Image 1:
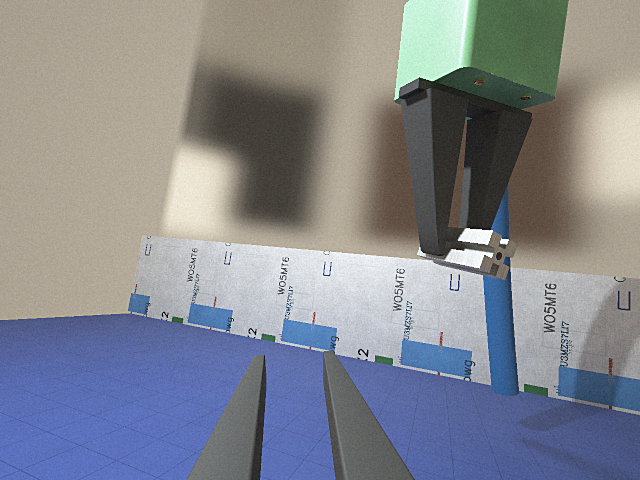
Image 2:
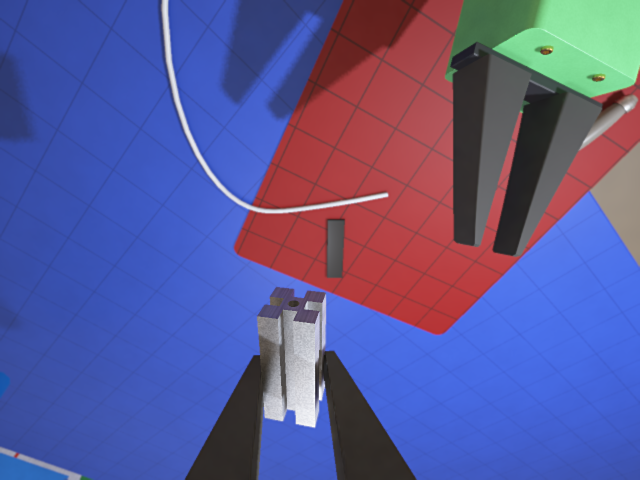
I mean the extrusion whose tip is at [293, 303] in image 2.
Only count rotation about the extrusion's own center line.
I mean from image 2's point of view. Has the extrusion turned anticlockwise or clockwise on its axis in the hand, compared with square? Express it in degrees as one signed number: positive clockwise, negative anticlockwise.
+17
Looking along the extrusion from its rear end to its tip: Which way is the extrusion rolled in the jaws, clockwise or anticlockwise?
anticlockwise
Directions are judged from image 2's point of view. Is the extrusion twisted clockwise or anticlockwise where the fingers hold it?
clockwise
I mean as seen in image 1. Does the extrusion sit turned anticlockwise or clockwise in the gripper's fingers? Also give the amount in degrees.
17 degrees clockwise
